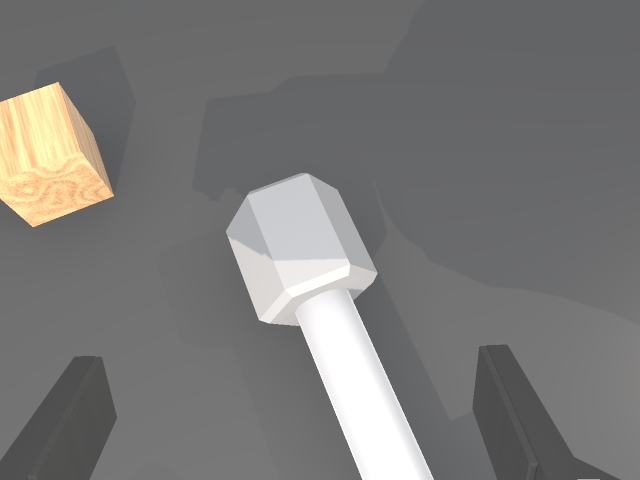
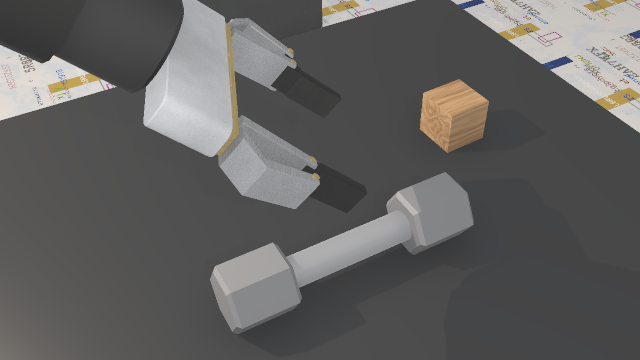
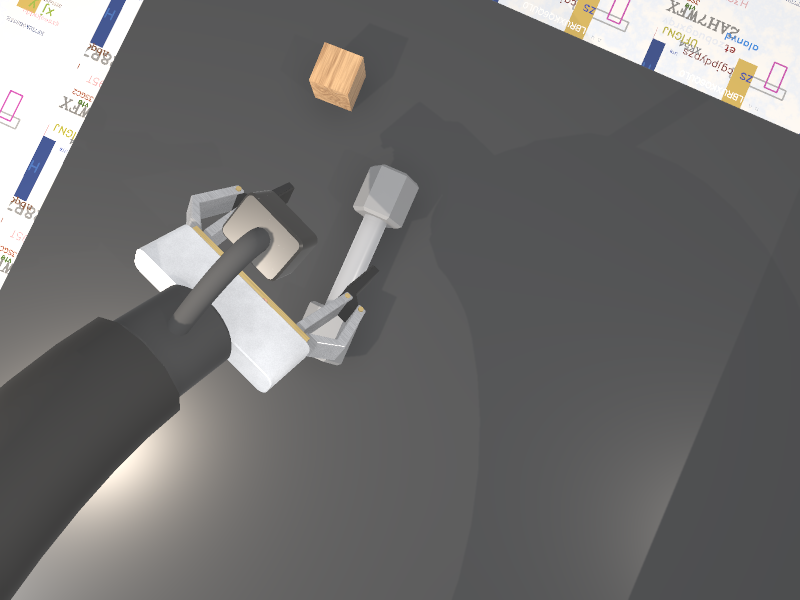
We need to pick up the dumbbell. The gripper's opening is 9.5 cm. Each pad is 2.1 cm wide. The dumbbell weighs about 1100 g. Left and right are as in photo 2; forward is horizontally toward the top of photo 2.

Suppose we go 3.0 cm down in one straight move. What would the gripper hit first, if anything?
Nothing
